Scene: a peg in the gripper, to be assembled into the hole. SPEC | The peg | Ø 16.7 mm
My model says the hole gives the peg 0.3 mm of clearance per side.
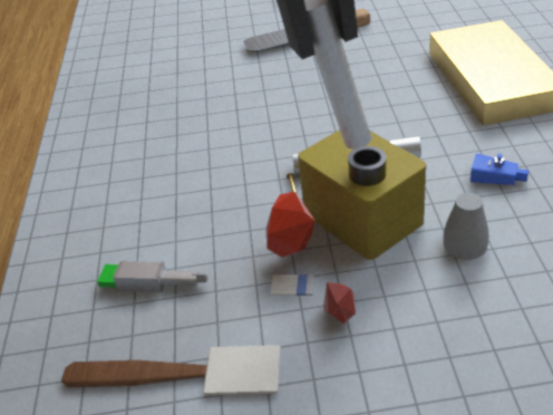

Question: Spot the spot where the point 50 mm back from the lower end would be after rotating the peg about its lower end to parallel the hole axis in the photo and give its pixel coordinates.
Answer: (355, 66)
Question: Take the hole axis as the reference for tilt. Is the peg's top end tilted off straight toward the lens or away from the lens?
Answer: Toward the lens, 1.9 degrees.
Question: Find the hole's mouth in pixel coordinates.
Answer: (366, 157)
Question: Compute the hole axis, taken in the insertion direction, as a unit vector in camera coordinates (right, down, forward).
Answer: [0.07, 0.78, 0.62]
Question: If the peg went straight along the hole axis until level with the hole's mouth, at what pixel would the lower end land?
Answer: (358, 158)
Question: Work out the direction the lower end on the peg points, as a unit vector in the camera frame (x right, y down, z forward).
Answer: [0.29, 0.73, 0.62]
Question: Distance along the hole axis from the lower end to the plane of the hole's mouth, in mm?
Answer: 13.5 mm
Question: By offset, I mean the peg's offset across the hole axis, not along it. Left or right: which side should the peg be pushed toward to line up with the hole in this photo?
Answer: right
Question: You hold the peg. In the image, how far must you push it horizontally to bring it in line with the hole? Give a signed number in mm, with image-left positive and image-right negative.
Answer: -5.1 mm
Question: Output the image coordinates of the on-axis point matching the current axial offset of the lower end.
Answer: (366, 139)
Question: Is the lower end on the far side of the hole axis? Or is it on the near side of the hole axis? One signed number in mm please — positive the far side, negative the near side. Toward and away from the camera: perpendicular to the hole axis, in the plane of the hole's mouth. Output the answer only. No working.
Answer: -0.4
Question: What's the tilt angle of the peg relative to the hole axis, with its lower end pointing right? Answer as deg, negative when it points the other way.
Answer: 12.8
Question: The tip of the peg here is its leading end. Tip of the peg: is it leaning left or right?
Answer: Right.
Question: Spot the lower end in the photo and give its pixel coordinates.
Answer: (357, 140)
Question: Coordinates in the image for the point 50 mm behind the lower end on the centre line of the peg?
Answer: (335, 71)
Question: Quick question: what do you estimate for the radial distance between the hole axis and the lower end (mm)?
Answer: 5.1 mm
